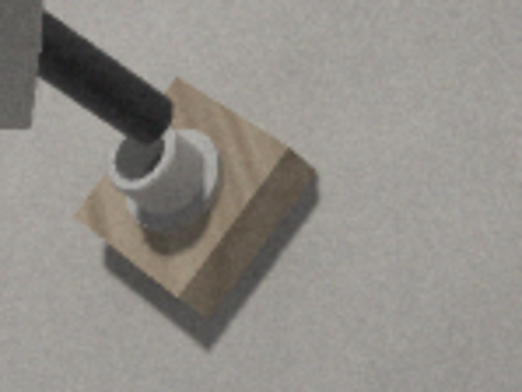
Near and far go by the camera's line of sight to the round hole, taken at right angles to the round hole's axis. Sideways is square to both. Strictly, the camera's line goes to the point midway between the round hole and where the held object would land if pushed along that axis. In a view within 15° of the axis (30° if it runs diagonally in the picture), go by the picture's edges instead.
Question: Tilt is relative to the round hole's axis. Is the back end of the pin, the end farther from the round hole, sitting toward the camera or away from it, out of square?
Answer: Away from it

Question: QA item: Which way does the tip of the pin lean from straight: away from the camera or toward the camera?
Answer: The tip leans 5° toward the camera.

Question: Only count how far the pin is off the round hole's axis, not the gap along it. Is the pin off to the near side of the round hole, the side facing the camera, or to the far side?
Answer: near

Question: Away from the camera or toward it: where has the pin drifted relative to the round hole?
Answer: Toward it
